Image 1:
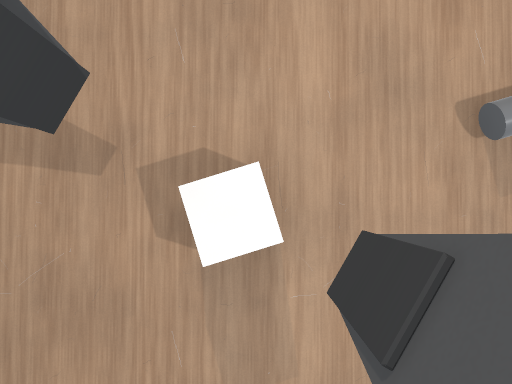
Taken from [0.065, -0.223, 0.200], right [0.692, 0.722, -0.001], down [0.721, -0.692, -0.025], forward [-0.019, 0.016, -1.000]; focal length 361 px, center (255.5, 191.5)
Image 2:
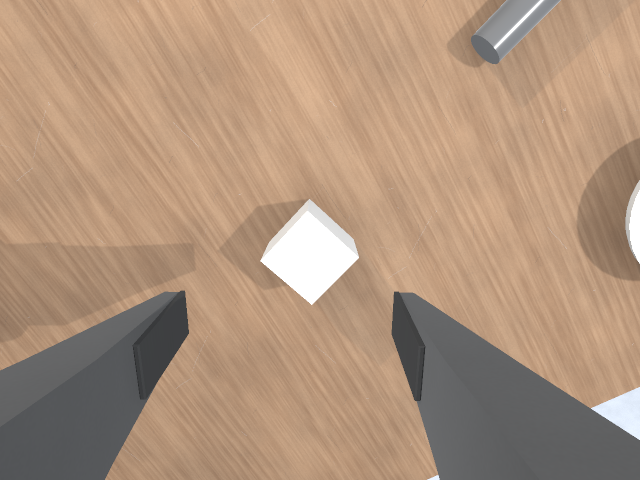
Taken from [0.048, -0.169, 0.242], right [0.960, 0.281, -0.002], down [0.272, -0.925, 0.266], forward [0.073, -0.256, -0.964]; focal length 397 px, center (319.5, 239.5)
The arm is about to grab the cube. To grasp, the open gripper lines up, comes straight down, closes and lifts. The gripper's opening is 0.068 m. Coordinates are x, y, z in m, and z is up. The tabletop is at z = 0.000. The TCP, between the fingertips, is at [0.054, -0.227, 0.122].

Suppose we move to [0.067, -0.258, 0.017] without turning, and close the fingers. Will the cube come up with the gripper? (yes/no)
no
